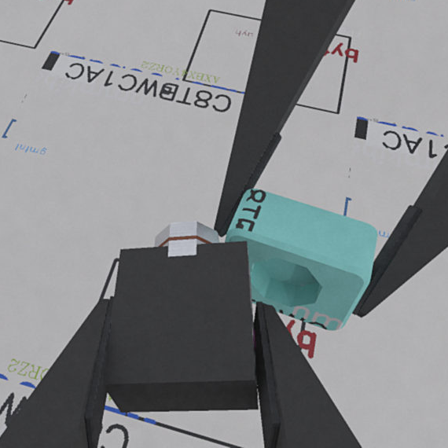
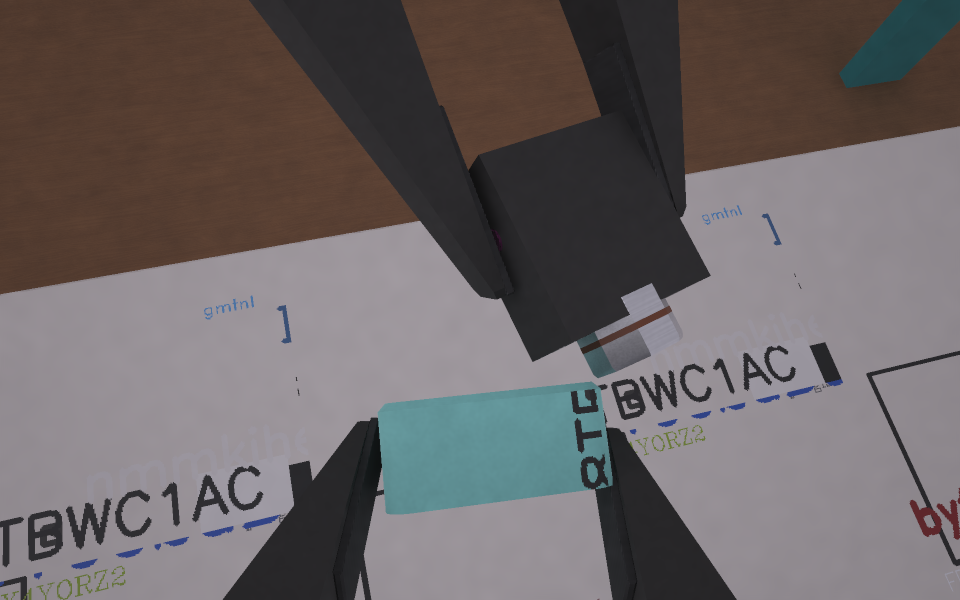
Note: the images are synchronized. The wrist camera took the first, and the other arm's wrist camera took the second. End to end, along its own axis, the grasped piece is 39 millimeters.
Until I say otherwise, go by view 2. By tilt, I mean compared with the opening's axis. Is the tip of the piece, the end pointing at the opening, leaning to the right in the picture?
Yes

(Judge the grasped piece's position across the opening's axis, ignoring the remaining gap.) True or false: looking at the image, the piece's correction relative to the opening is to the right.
False

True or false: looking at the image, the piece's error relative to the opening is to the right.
True

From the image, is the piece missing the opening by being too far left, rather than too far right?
No

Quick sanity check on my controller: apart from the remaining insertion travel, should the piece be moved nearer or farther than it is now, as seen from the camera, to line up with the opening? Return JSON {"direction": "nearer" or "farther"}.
{"direction": "farther"}

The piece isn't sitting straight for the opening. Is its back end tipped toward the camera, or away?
Toward
